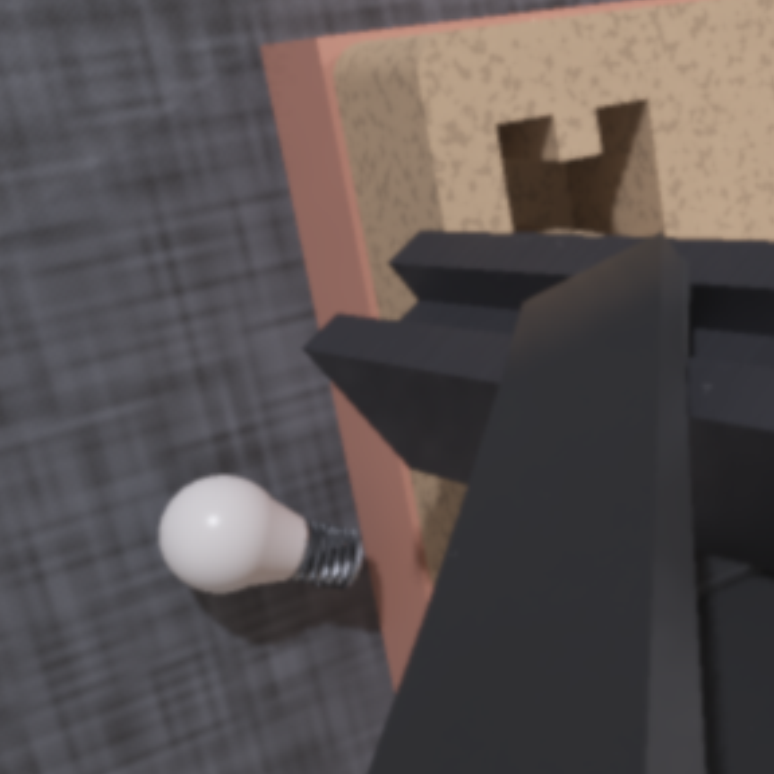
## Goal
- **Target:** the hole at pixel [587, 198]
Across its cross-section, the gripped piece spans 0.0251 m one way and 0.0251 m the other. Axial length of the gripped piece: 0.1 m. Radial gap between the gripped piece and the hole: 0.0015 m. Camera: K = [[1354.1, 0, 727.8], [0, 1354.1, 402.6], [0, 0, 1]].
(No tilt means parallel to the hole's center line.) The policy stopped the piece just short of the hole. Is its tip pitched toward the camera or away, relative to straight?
Its tip is pitched toward the camera.

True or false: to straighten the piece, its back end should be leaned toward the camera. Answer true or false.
true

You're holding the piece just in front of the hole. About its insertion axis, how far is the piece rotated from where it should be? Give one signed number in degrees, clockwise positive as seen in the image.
-30°

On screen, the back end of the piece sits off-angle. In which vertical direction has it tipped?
Up

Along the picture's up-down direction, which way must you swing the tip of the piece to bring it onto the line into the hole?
Upward

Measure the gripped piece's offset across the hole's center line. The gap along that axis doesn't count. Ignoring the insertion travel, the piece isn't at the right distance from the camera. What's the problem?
It's too close to the camera.

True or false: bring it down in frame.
False
